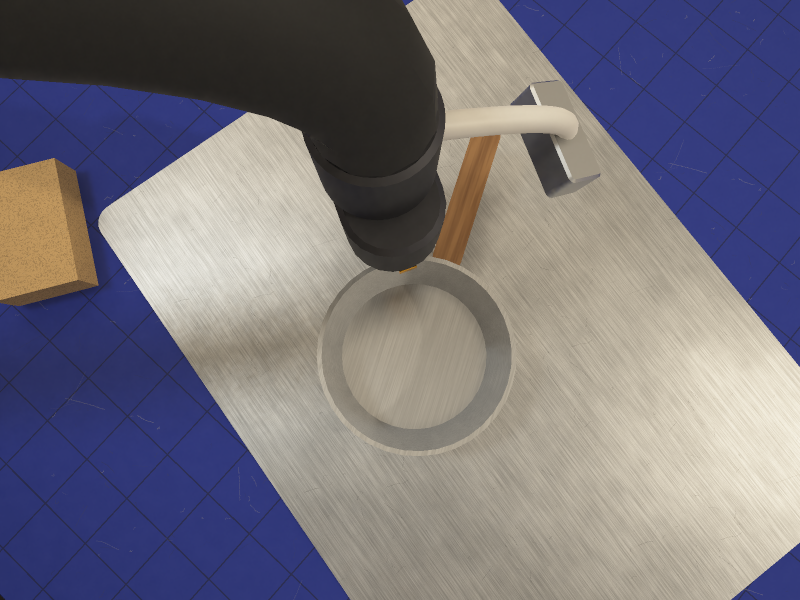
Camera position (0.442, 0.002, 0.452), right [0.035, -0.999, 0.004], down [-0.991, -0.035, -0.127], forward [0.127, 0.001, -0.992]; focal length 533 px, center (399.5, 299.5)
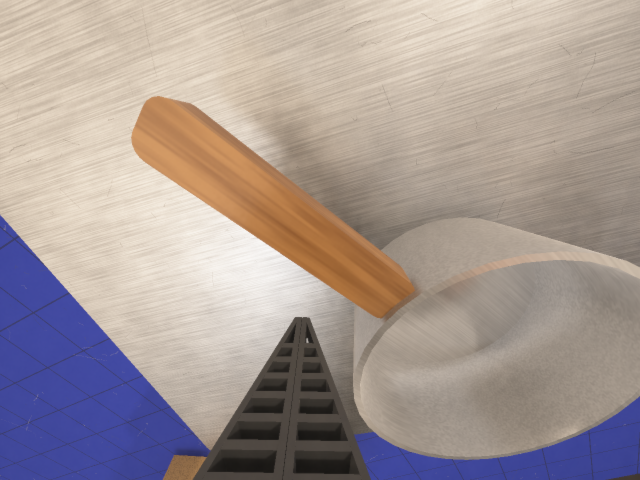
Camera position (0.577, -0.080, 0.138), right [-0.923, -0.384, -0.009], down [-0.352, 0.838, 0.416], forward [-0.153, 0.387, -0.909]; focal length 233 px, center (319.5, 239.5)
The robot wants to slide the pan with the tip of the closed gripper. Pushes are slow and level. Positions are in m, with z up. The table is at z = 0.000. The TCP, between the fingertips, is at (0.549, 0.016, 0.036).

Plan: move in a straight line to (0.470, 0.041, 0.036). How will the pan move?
It slides, and turns counterclockwise by about 35° (seen from above).

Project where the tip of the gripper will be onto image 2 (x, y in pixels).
(399, 385)

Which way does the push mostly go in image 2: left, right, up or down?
right

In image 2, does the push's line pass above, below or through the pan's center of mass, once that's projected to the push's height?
Below it
